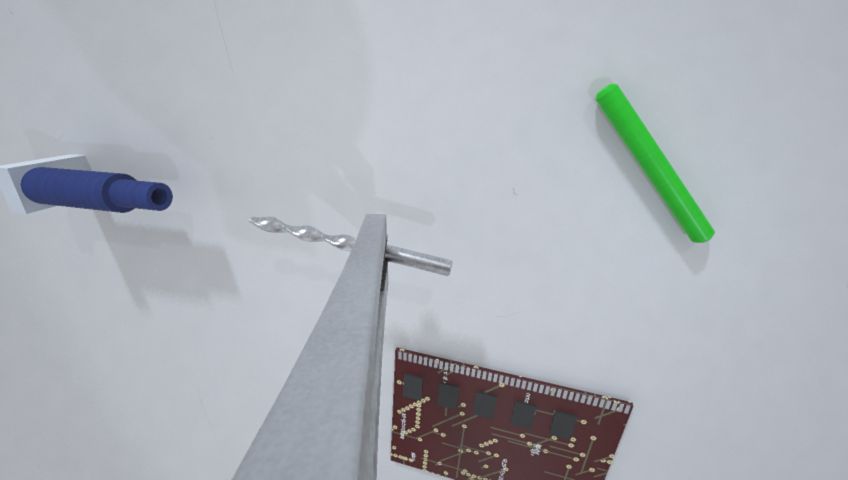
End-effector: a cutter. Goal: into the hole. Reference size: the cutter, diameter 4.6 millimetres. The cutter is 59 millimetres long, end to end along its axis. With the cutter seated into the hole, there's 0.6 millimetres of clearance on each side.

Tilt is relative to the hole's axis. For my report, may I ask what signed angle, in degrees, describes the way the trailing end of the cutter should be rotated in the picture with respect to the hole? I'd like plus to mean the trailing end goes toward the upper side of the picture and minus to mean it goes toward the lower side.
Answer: +7.5°
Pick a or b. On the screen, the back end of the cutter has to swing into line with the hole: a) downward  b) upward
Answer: b
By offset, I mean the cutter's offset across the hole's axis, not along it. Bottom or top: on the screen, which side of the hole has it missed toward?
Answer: bottom
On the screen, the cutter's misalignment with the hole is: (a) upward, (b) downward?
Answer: (b) downward
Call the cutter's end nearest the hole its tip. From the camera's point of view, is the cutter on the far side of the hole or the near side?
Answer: The near side
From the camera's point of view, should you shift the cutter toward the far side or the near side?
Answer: The far side
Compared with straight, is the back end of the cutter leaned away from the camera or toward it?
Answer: Away from the camera
